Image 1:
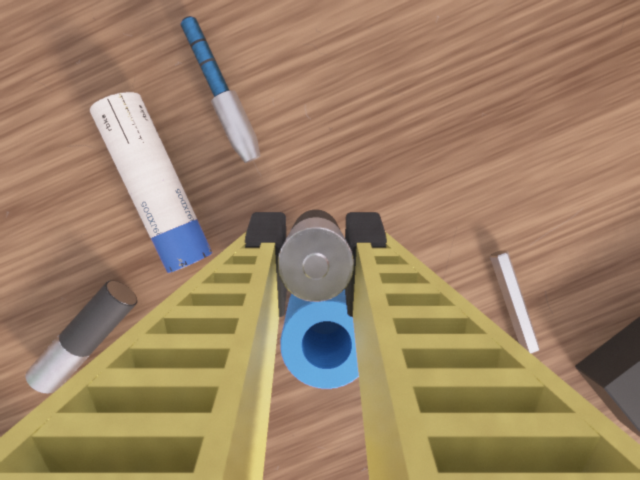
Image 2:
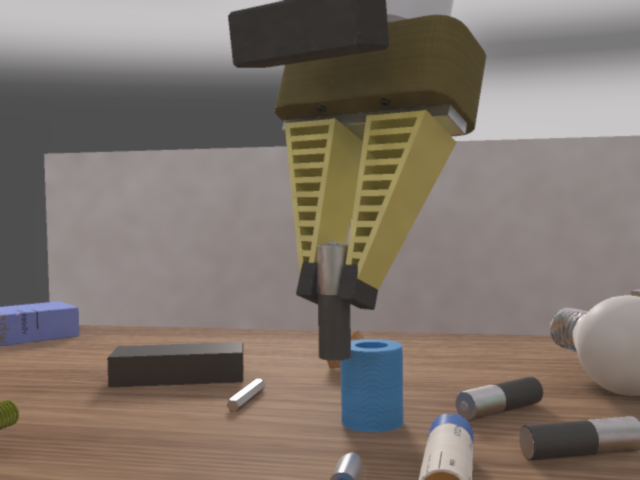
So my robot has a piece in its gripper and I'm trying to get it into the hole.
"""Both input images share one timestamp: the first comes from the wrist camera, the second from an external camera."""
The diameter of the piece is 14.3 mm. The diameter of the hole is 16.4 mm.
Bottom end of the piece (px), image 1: [315, 232]
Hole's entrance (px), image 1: [326, 345]
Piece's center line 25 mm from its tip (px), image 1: [315, 244]
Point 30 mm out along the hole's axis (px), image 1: [330, 392]
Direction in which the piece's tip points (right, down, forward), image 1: [0.00, -0.13, 0.99]
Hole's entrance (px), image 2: [371, 345]
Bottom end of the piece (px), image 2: [334, 357]
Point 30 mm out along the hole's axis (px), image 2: [370, 283]
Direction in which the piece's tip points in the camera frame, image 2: [0.02, 1.00, 0.06]
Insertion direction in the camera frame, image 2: [0.02, 1.00, 0.06]
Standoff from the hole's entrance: 1.2 mm
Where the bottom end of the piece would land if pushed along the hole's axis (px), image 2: [334, 360]
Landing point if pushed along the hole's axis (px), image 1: [315, 232]

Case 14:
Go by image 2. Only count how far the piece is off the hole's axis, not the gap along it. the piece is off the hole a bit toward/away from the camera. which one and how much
toward, 32.9 mm

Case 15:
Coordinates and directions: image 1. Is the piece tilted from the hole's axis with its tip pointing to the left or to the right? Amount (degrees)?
0°
